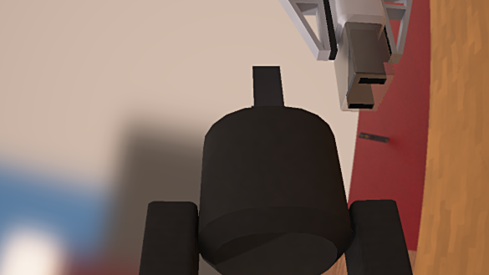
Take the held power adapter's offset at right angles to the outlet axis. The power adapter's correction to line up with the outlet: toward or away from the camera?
Away
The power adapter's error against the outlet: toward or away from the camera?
Toward
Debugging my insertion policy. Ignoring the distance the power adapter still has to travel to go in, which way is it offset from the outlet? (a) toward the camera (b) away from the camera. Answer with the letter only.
a
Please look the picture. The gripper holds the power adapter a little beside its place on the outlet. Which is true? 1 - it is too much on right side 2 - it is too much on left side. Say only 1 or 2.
2
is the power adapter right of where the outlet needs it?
no
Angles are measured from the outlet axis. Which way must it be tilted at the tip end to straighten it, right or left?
right
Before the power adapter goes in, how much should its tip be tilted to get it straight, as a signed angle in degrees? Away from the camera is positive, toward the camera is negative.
-14°
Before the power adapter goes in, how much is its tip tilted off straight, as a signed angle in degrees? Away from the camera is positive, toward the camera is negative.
+14°
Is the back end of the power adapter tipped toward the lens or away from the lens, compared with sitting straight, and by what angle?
Toward the lens, 14°
